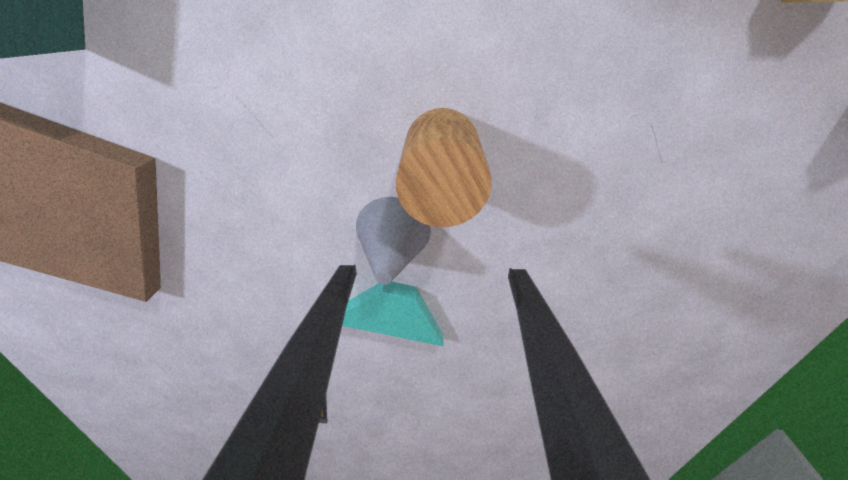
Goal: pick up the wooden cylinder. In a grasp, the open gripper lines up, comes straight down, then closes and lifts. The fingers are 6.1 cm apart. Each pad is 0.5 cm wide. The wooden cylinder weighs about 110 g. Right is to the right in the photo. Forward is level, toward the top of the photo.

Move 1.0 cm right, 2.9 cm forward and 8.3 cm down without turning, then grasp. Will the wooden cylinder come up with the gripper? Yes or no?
No
